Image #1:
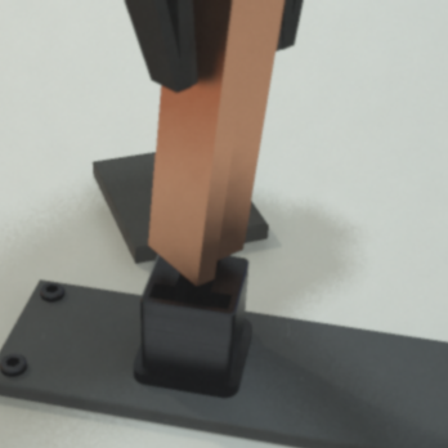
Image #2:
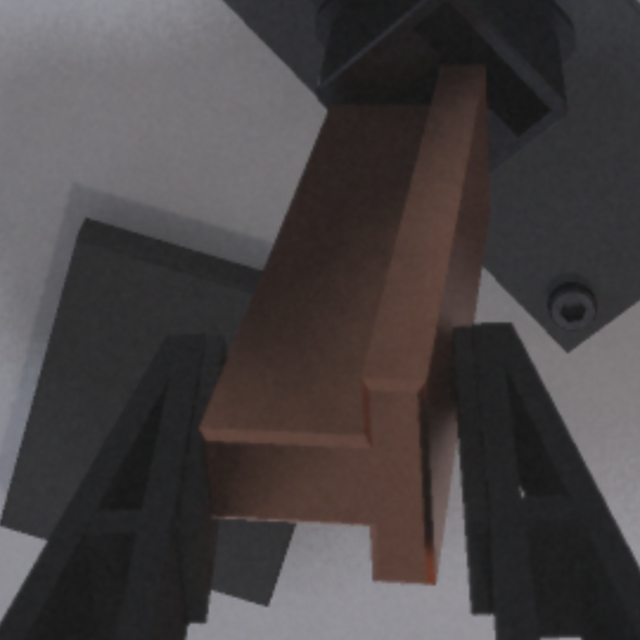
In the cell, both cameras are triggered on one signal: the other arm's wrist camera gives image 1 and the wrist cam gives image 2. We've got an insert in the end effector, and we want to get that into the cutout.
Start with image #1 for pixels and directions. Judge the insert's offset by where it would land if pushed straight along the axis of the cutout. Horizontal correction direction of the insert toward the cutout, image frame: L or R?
L
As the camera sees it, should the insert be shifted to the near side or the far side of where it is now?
the near side
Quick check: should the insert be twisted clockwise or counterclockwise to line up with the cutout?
counterclockwise
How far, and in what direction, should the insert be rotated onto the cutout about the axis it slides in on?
39.7 degrees counterclockwise
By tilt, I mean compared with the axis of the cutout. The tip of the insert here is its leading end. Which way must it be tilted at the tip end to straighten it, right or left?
right
